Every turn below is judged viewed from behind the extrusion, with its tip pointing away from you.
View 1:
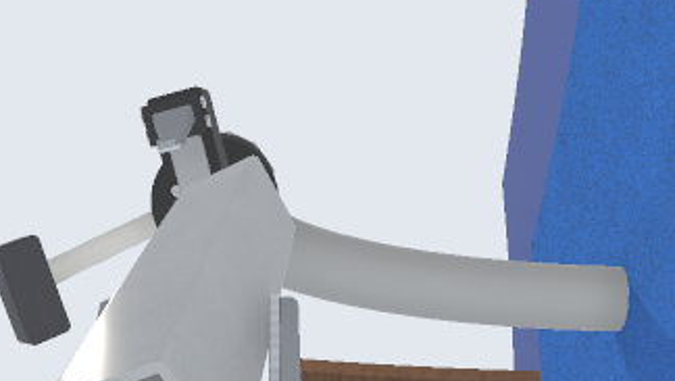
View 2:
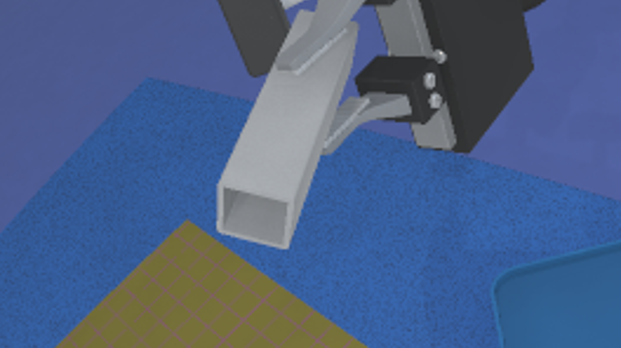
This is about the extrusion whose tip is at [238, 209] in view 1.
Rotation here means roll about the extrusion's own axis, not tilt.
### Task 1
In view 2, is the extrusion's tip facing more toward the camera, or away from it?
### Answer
toward
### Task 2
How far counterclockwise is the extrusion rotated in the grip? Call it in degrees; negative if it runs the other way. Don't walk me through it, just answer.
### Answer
26.3
